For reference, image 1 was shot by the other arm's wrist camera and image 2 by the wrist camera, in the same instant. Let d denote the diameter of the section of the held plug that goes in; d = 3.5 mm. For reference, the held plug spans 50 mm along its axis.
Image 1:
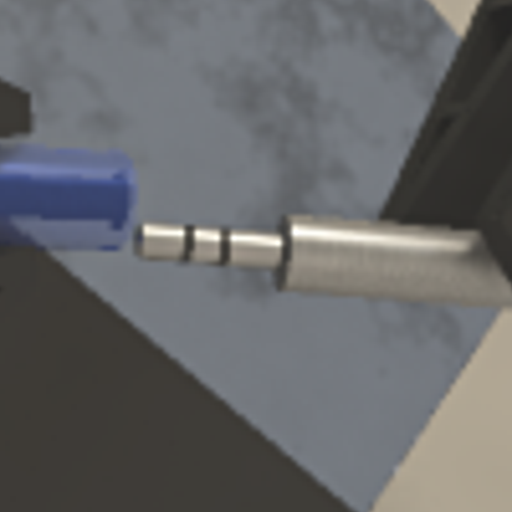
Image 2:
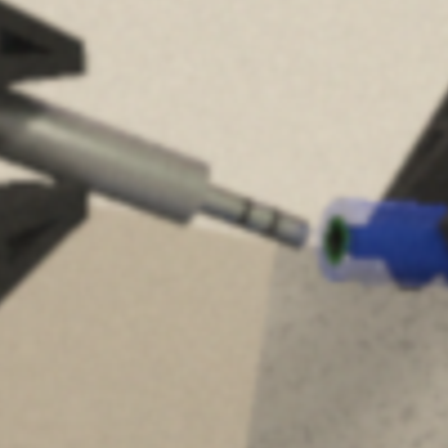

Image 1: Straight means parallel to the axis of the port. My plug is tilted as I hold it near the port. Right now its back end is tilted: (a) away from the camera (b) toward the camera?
b

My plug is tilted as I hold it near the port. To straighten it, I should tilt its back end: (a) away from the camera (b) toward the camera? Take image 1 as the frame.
a

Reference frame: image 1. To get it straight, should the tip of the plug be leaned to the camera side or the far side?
Lean it 15° to the camera side.

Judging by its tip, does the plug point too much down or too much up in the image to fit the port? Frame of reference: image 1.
up

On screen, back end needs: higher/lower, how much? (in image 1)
Higher, 3°

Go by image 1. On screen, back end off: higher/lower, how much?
Lower, 3°

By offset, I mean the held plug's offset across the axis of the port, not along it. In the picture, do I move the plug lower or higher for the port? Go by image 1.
Move it higher in the picture.

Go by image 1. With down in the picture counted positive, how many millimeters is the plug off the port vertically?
3.6 mm
